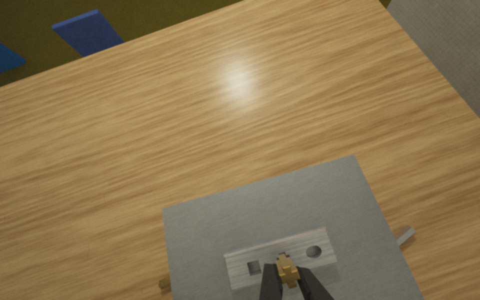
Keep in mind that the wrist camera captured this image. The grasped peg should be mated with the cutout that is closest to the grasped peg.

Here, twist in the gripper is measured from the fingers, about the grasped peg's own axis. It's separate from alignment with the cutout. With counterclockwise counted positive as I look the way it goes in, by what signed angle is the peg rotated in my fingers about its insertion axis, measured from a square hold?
21.1°

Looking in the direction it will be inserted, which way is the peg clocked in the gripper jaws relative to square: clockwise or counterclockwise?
Counterclockwise

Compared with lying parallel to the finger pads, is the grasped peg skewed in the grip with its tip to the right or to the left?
Right

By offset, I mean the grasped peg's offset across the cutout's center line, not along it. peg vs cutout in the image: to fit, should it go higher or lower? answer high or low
low

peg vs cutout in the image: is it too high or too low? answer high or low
high

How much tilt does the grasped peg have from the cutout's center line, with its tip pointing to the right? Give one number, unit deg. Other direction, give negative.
0.0
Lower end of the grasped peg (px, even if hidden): (283, 262)
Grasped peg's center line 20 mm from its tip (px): (286, 269)

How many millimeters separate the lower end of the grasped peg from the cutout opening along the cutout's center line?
Can't tell exactly when looking along the axis: about 16 to 36 mm. A side view would settle it.
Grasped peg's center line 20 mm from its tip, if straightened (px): (286, 269)
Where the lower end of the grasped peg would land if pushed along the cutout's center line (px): (280, 255)
